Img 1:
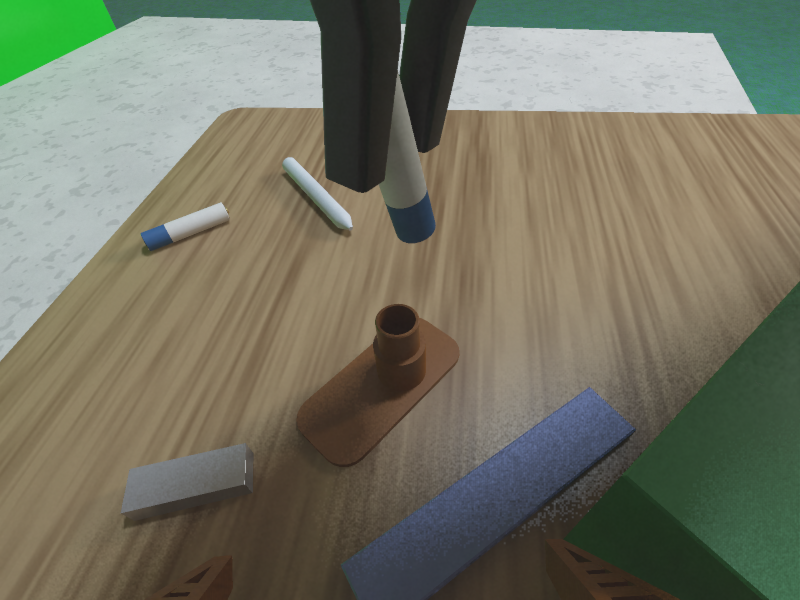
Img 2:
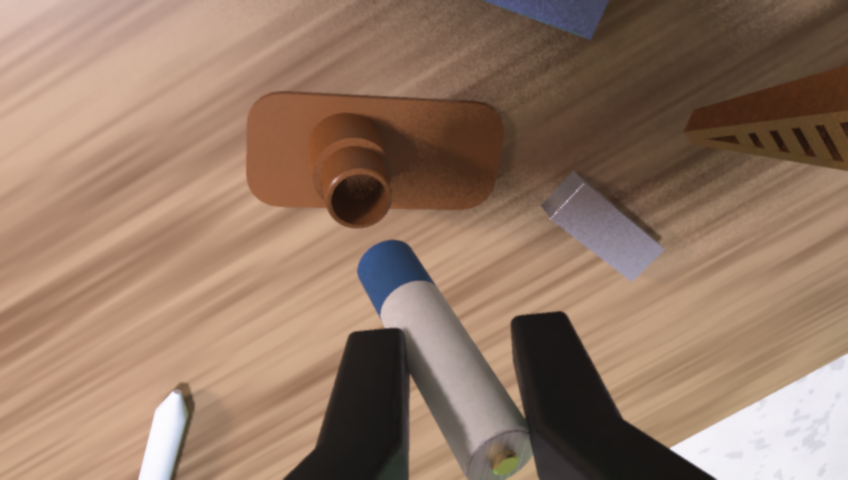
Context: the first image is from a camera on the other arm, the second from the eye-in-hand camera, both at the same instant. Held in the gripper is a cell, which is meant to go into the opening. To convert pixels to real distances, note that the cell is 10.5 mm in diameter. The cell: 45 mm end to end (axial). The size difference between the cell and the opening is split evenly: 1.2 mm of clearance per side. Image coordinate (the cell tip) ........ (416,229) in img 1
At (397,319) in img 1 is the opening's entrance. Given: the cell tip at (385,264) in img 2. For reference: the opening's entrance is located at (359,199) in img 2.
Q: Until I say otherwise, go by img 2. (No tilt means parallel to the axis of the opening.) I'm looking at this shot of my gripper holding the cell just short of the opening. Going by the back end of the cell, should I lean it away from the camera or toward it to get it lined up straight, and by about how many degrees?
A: Toward the camera, 8°
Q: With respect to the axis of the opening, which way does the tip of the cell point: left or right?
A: left
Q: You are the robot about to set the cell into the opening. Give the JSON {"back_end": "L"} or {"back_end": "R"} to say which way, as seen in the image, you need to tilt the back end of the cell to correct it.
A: {"back_end": "L"}
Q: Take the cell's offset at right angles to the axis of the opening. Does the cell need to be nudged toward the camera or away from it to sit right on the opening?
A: Away from it
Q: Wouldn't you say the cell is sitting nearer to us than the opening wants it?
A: Yes
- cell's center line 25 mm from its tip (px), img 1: (391,147)
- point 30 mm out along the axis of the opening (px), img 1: (391,254)
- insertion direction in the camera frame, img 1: [0.05, 0.66, 0.75]
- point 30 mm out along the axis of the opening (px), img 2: (378,268)
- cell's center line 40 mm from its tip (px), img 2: (488,435)
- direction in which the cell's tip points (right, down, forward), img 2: [-0.38, -0.54, 0.75]
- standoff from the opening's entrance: 42.9 mm
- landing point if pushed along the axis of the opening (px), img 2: (355,164)
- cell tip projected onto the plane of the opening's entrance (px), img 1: (419,330)
